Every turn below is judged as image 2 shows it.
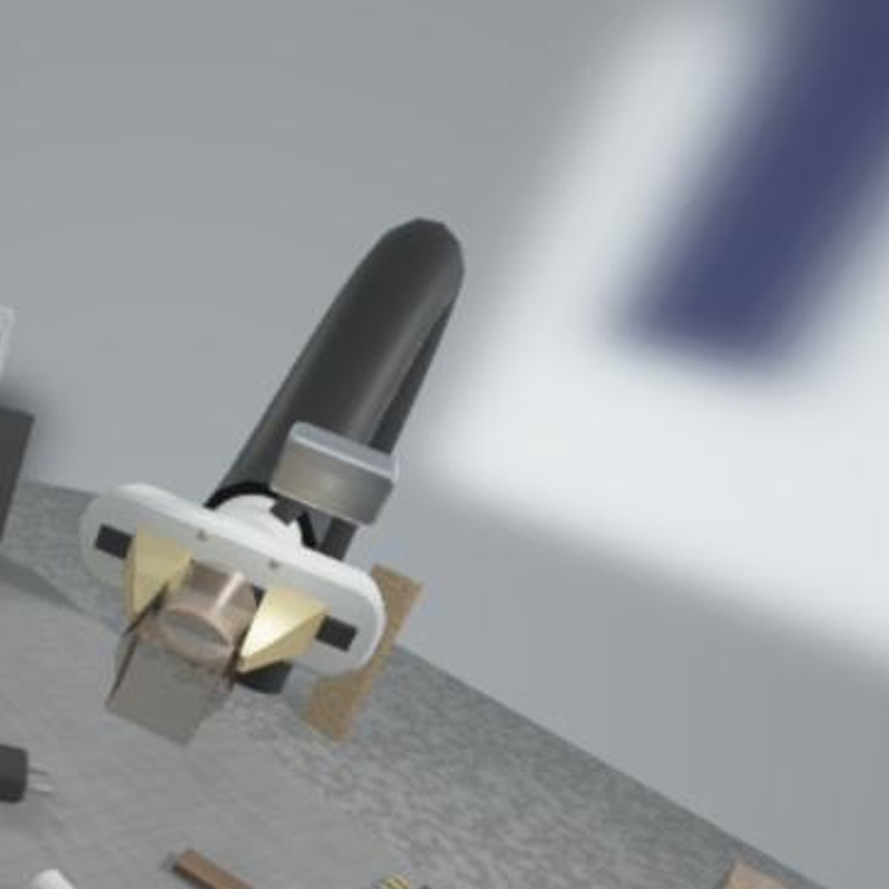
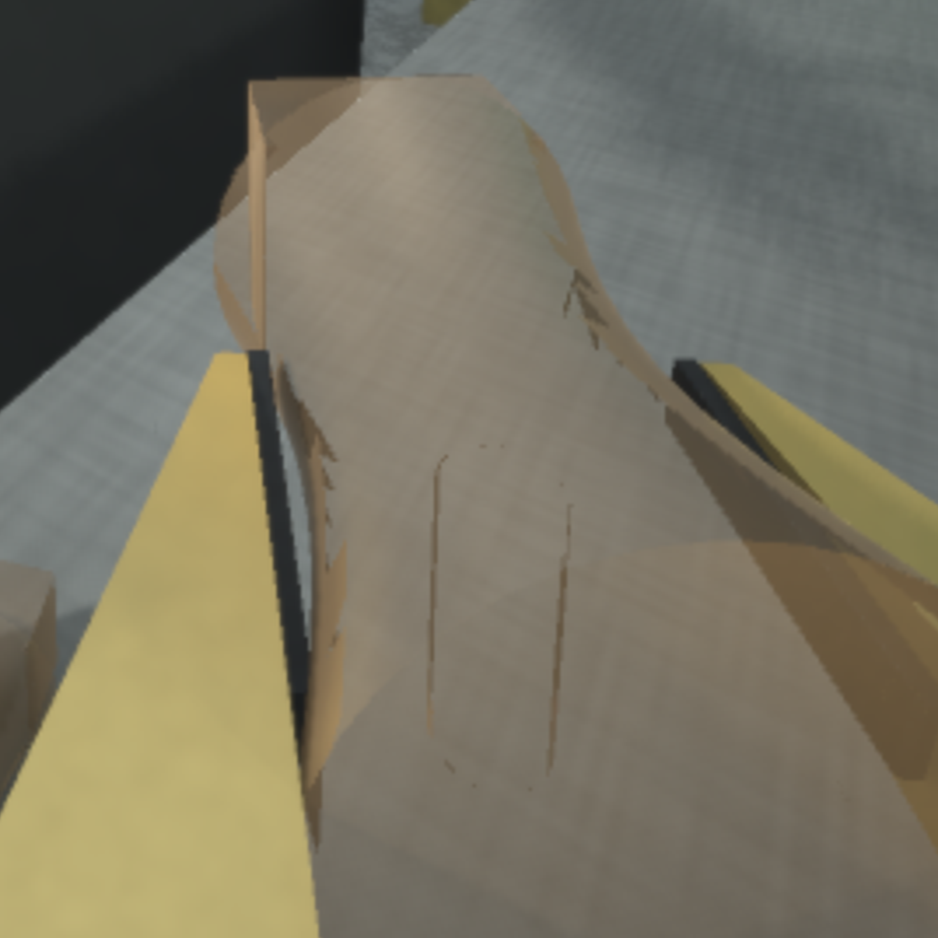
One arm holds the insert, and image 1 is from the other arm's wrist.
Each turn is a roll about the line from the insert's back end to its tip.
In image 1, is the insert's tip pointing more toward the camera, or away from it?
Toward
